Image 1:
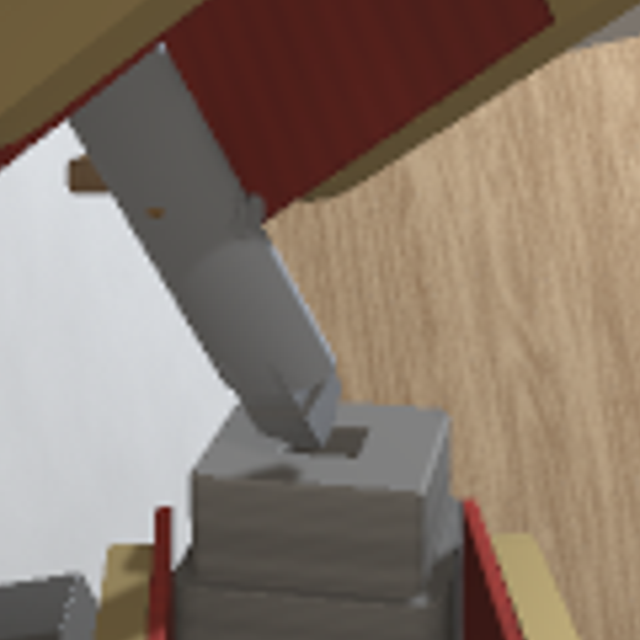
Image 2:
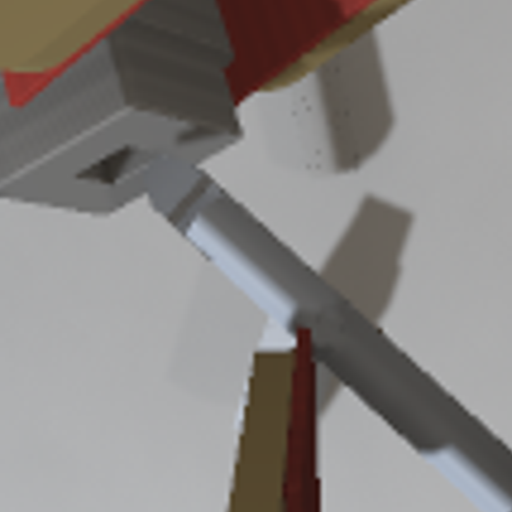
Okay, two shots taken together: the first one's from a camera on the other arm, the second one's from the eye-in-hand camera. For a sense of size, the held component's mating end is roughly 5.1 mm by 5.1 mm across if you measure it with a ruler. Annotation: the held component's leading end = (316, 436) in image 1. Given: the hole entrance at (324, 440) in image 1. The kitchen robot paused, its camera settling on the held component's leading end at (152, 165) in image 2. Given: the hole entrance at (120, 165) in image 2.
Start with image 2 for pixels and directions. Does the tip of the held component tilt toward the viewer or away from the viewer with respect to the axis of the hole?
toward
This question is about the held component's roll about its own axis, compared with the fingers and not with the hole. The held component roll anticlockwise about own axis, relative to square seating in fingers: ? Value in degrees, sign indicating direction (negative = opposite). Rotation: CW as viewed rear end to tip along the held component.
6
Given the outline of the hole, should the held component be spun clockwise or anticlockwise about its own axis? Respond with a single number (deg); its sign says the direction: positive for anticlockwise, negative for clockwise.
19
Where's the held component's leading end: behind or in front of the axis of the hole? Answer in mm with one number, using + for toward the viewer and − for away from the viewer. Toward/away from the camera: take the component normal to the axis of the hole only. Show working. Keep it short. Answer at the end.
Image 2: tip at (152, 165), hole at (120, 165)
Image 1: tip at (316, 436), hole at (324, 440)
Let g be the gap along the axis, d the offset away from image 2's camera, and s the offset to the right in image 2
s ≈ 2.8 mm
In image 2 it looks 0.8 mm out along the axis: 0.93 g + 0.36 d = 0.8
In image 1 it looks -0.6 mm across the axis (right is positive): -0.73 d - 0.68 s = -0.6
Solving: g = 1.6 mm, d = -1.8 mm
=> 1.8
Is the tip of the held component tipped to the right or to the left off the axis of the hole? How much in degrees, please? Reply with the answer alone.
30 deg left
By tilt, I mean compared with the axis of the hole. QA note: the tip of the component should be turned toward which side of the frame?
Right
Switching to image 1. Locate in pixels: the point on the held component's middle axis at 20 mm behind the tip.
(204, 240)
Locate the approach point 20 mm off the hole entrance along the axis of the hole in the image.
(322, 192)
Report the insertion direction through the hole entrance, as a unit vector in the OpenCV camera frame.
[0.02, 0.98, 0.20]
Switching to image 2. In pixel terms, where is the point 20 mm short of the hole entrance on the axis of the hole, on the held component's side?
(180, 375)
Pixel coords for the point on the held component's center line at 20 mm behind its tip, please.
(315, 314)
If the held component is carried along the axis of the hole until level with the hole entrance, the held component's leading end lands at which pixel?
(147, 150)
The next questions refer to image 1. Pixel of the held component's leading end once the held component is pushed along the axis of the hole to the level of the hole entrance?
(316, 455)
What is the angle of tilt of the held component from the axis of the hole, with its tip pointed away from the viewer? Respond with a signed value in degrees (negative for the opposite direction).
20
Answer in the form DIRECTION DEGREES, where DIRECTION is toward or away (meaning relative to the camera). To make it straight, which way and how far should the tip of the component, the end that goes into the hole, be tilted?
toward 20
